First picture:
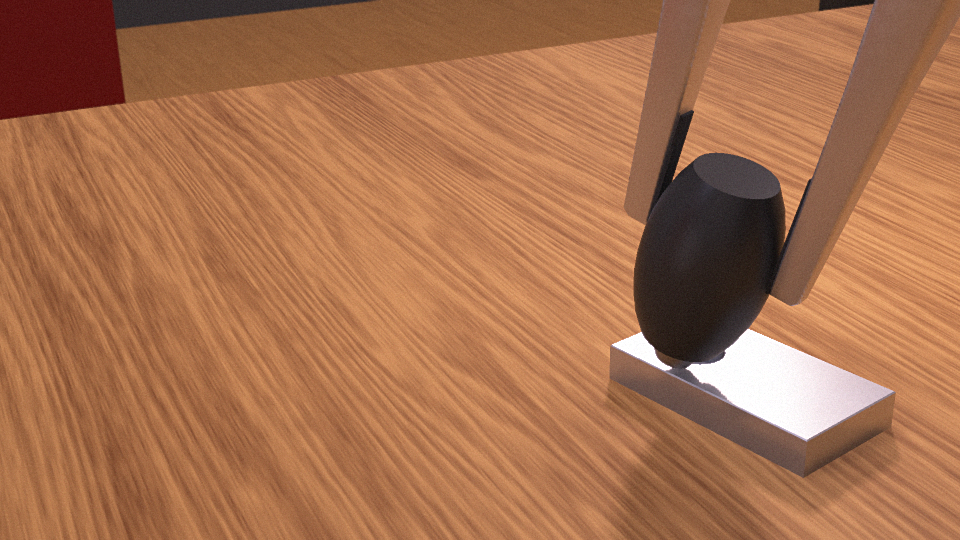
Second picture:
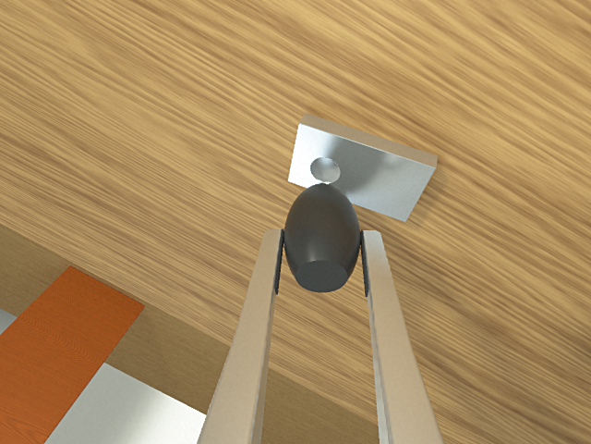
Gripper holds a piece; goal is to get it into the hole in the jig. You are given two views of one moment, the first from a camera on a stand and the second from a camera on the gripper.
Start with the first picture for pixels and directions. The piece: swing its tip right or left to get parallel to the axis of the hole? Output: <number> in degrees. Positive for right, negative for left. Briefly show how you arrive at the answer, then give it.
Tip at (673, 356)
30 mm back along its center line: (710, 251)
If it were straight, that would be at (679, 238)
The difference has a component of 31.3 px right
At about 4.54 px/mm, that's 31.3 / 4.54 = 6.9 mm
Its tail end leans asin(6.9 / 30) = 13° that way, so its tip points left
=> 13

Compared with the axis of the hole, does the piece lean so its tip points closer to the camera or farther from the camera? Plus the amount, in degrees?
8° farther

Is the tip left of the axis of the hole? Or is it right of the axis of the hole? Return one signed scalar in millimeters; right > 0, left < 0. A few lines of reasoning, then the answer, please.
Tip at (673, 356), hole at (696, 350)
Gap along the axis ≈ 2.6 mm
Pushed straight in, it lands at (673, 366)
Its miss has a component of 22.2 px left
Scale that way ≈ 4.26 px/mm
Offset = 22.2 / 4.26 = 5.2 mm
=> -5.2

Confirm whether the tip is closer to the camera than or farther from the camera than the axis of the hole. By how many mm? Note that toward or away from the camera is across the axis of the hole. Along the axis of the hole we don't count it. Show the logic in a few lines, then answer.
The first picture: tip at (673, 356), hole at (696, 350)
The second picture: tip at (322, 191), hole at (324, 170)
Let g be the gap along the axis, d the offset away from the first picture's camera, and s the offset to the right in the first picture
s ≈ -5.2 mm
In the first picture it looks -1.7 mm out along the axis: 0.89 g + 0.46 d = -1.7
In the second picture it looks 9.2 mm out along the axis: 0.61 g - 0.52 d - 0.59 s = 9.2
Solving: g = 2.6 mm, d = -8.7 mm
=> 8.7 mm closer
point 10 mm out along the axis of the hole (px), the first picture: (698, 313)
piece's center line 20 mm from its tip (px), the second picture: (321, 221)
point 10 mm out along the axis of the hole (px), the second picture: (318, 183)
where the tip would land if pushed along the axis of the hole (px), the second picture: (323, 188)
